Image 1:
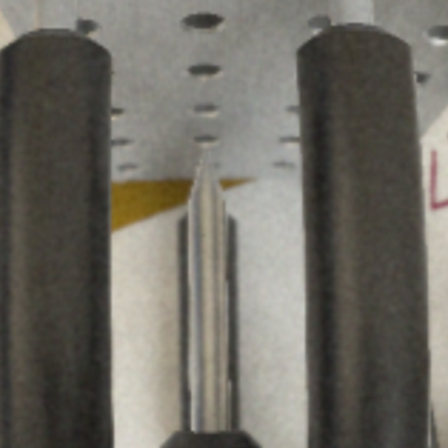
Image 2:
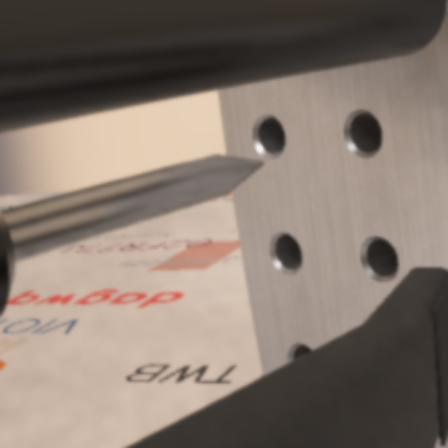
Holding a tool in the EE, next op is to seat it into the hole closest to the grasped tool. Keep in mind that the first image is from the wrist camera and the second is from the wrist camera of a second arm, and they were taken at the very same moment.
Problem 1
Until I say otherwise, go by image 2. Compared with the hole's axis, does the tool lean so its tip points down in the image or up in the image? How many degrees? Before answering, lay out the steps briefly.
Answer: Tip at (262, 162)
30 mm back along its center line: (60, 221)
If it were straight, that would be at (59, 220)
The difference has a component of 0.6 px down in the image
At about 10.26 px/mm, that's 0.6 / 10.26 = 0.1 mm
Its rear end leans asin(0.1 / 30) = 0° that way
So: 0°
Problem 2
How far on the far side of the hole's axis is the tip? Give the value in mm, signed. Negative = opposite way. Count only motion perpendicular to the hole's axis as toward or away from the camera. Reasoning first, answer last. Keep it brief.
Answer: Image 2: tip at (262, 162), hole at (362, 133)
Image 1: tip at (206, 150), hole at (203, 23)
Let g be the gap along the axis, d the offset away from image 2's camera, and s the offset downward in image 2
s ≈ 0.1 mm
In image 2 it looks 12.7 mm out along the axis: 0.63 g + 0.78 d = 12.7
In image 1 it looks 17.9 mm out along the axis: 0.88 g + 0.09 d + 0.47 s = 17.9
Solving: g = 20.3 mm, d = -0.1 mm
So: -0.1
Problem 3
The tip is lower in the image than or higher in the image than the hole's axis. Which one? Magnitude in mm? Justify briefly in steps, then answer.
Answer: Tip at (262, 162), hole at (362, 133)
Gap along the axis ≈ 20.3 mm
Pushed straight in, it lands at (363, 134)
Its miss has a component of 0.7 px down in the image
Scale that way ≈ 7.34 px/mm
Offset = 0.7 / 7.34 = 0.1 mm
So: lower, 0.1 mm
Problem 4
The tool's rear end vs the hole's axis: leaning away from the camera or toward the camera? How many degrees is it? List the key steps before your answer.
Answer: If it were straight, the tool would be seen about 45° from end-on
It's seen about 45° from end-on
Its rear end leans 45 - 45 = 0°
So: 0°
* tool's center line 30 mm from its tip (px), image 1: (209, 365)
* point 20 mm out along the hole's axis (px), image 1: (205, 148)
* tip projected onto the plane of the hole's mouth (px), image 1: (203, 24)
